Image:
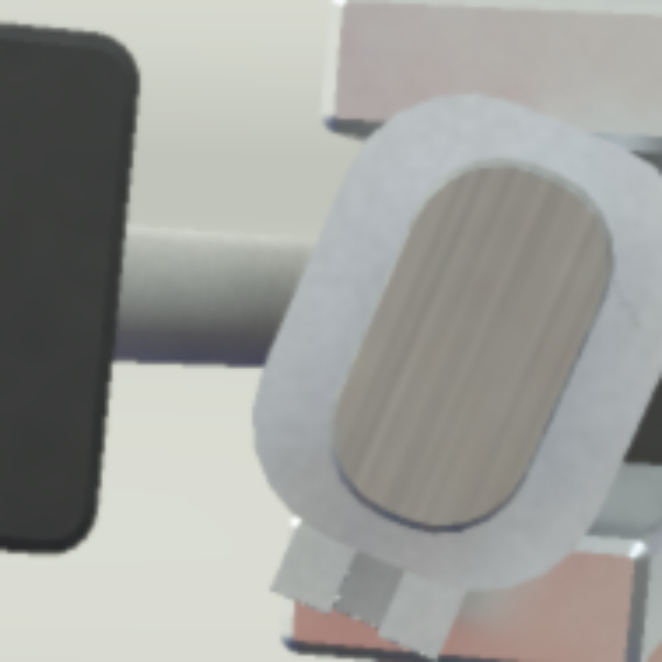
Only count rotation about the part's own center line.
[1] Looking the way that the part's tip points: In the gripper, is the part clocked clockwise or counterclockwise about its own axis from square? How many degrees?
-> counterclockwise, 19°
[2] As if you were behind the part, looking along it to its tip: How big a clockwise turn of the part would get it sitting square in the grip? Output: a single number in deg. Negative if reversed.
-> 19
